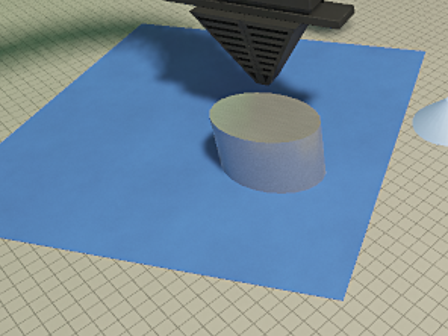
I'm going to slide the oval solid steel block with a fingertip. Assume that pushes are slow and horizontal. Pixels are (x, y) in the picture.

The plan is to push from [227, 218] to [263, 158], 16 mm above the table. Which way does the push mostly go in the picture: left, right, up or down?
up

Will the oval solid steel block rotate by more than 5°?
No.
